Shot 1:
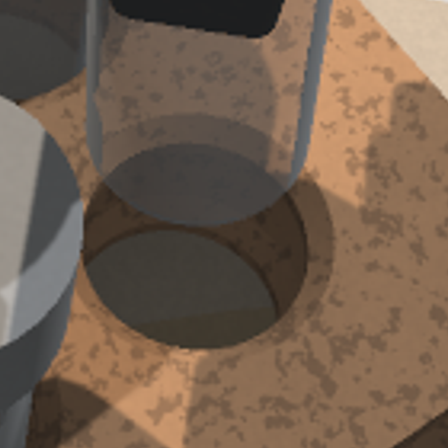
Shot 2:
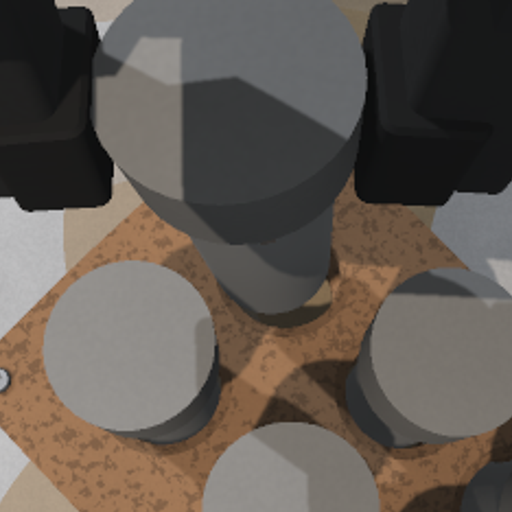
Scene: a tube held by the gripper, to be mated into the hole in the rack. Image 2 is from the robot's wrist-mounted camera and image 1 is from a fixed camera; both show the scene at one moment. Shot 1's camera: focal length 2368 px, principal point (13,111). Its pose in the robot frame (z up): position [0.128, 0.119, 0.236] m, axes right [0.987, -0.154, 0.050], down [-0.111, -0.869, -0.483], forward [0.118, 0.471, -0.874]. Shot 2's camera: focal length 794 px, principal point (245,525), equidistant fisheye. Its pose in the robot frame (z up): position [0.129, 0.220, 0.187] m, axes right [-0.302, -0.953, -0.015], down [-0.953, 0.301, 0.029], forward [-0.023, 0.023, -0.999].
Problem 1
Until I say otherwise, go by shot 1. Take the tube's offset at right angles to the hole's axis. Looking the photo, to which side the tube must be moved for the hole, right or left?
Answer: Right

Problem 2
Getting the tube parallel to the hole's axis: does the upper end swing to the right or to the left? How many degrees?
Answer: Right, 5°

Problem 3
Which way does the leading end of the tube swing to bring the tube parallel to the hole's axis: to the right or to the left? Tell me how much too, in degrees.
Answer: Left, 5°

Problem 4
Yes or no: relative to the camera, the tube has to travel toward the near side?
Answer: Yes

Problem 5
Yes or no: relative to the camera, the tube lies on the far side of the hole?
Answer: Yes

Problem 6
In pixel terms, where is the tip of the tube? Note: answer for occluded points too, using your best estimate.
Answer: (196,136)

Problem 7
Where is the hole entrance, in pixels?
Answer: (196,234)

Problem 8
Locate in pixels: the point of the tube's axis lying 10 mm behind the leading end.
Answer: (203,67)

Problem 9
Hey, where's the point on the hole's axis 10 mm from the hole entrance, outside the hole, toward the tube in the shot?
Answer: (211,181)

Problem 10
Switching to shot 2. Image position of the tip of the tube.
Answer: (271,258)

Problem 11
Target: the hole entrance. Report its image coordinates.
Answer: (284,270)

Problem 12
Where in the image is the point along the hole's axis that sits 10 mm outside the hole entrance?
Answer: (286,252)

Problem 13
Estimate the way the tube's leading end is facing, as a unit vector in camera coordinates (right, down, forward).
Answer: [0.09, -0.11, 0.99]

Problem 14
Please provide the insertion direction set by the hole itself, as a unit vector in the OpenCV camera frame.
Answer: [0.02, -0.03, 1.00]

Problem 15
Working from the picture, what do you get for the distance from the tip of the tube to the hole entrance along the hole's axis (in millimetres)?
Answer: 13 mm

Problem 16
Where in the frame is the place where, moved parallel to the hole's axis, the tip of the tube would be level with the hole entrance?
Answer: (270,280)

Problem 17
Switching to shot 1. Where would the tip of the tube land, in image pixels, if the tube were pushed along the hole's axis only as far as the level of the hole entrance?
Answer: (179,205)
